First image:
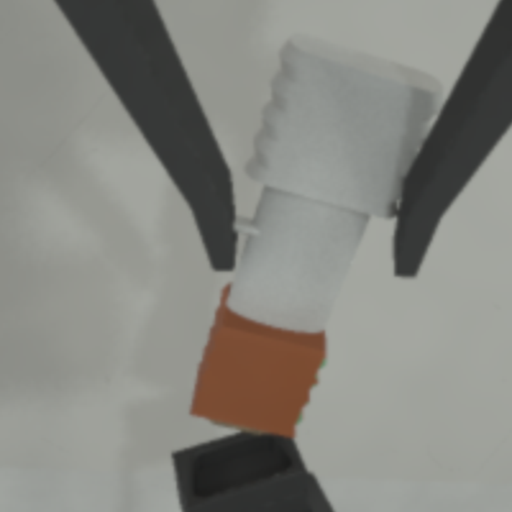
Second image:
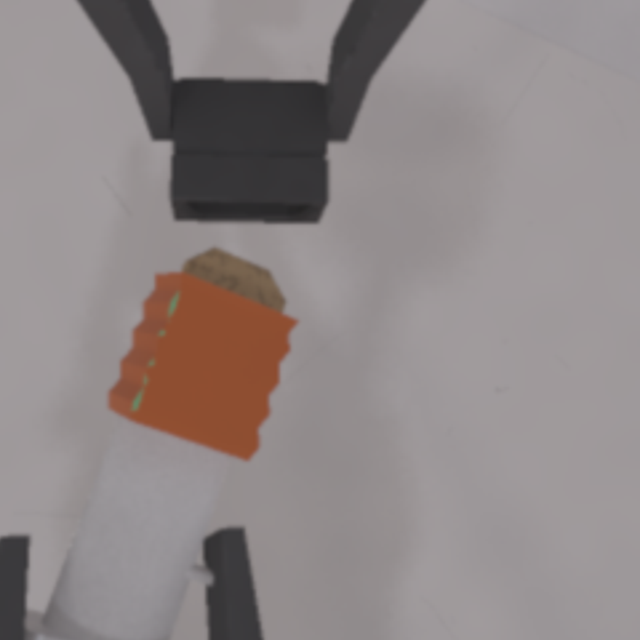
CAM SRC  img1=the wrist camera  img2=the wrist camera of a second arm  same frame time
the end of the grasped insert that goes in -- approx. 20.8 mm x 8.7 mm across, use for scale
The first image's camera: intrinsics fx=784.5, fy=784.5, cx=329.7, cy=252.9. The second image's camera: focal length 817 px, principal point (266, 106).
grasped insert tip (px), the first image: (237, 422)
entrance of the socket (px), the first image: (239, 460)
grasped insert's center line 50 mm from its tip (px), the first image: (301, 246)
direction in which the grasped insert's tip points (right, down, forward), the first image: [-0.31, 0.81, 0.50]
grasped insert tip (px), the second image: (238, 259)
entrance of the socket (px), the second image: (248, 212)
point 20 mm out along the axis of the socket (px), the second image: (246, 324)
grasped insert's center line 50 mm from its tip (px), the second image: (137, 546)
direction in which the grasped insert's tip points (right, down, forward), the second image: [0.32, -0.88, 0.34]
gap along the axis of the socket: 7.6 mm
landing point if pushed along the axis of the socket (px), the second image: (239, 219)
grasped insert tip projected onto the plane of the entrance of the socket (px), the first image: (238, 441)
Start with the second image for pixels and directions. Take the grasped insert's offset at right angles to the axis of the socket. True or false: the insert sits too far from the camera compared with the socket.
True
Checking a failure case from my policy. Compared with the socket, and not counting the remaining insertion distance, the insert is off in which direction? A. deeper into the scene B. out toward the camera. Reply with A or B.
A
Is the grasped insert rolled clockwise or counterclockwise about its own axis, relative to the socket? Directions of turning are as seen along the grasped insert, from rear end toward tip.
clockwise
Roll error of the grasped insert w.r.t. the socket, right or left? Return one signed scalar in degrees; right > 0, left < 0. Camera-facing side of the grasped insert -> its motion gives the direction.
23
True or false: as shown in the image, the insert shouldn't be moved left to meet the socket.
True
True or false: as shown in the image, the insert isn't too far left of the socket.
False
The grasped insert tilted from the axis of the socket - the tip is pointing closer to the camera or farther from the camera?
closer
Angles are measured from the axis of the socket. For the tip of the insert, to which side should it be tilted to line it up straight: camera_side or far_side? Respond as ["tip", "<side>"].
["tip", "far_side"]
